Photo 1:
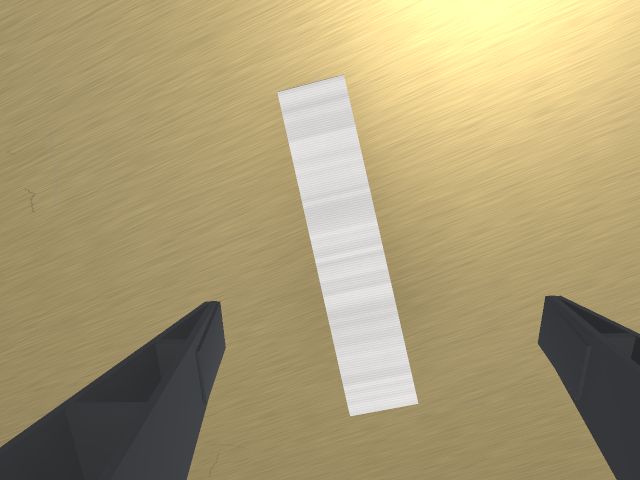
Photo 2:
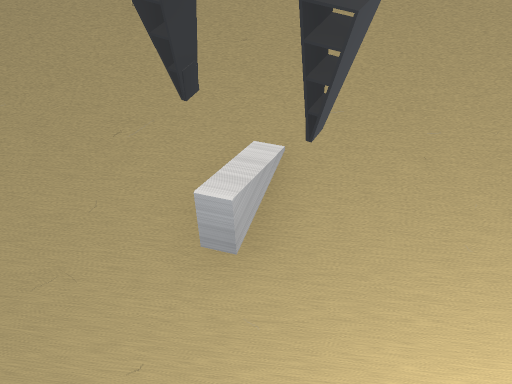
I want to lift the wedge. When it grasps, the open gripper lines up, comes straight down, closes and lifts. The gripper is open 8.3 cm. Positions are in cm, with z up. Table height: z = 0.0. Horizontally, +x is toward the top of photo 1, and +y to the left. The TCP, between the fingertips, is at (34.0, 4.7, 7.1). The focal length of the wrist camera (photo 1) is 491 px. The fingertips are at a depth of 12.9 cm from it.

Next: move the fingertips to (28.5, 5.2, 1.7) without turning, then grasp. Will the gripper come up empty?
No
